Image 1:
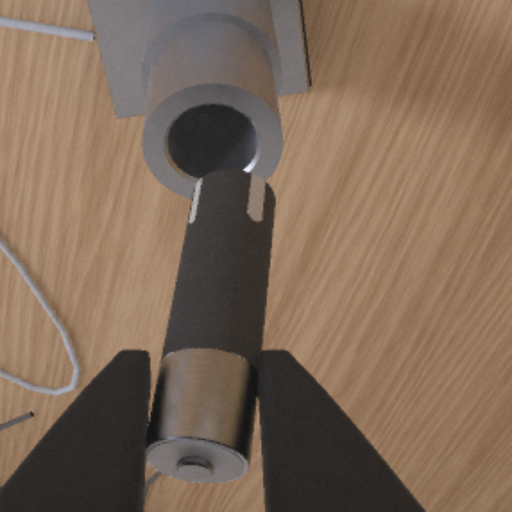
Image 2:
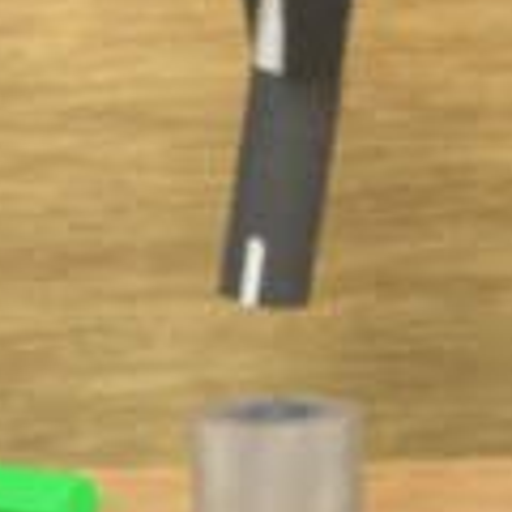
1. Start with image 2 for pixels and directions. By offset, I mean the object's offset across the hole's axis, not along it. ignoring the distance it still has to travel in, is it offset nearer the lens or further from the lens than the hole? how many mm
further from the lens, 3.4 mm
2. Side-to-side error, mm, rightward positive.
-1.2 mm
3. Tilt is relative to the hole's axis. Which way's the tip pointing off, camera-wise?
Away from the camera.
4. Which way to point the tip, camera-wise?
Toward the camera.
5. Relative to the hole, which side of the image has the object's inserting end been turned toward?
Left
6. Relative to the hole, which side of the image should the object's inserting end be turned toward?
Right
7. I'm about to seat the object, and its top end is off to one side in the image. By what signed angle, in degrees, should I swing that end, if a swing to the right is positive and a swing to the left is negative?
-10°
